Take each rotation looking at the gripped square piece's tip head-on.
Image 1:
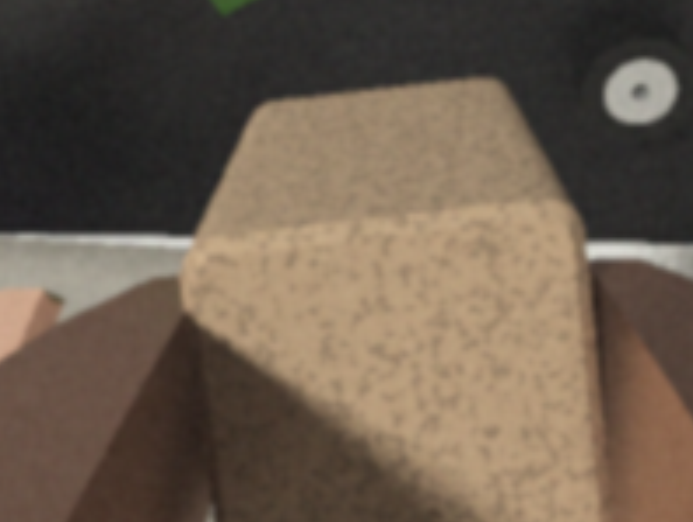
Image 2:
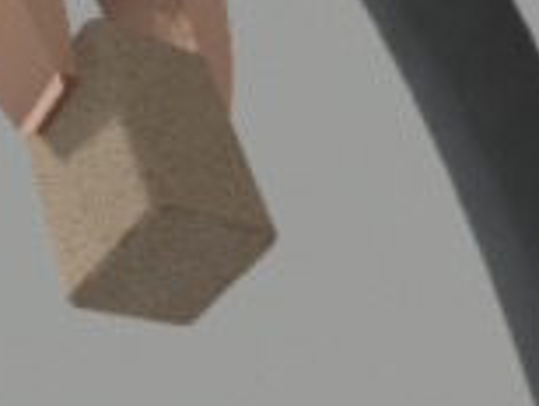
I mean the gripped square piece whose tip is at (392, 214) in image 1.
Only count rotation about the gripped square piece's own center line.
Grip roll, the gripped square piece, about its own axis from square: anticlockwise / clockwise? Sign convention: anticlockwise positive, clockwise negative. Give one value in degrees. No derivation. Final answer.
-4
